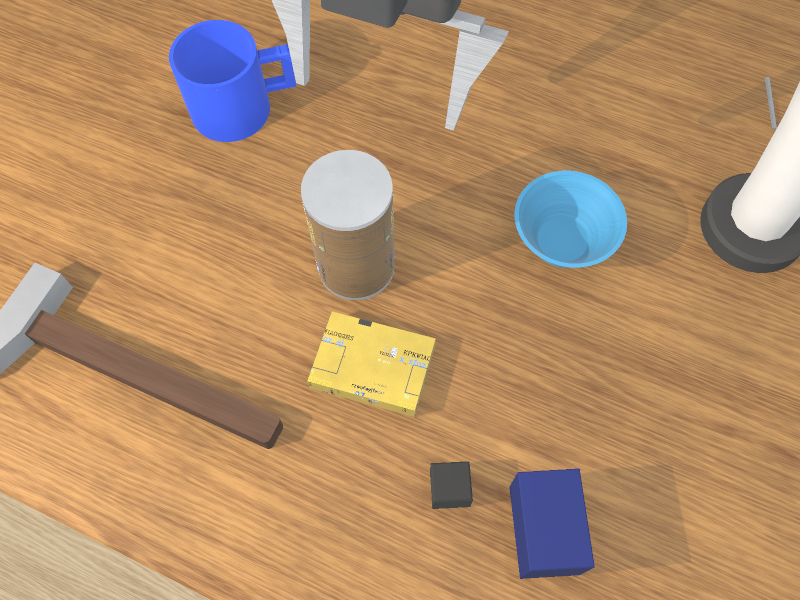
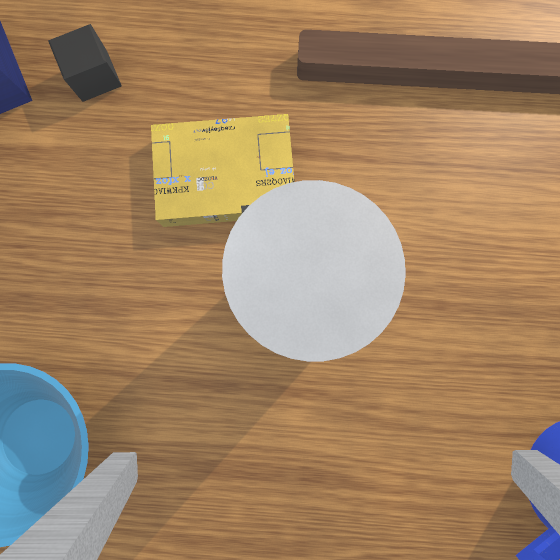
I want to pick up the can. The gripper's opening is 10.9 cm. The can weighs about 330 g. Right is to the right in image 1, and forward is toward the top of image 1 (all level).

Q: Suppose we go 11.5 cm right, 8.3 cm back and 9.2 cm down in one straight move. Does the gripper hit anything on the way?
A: No.
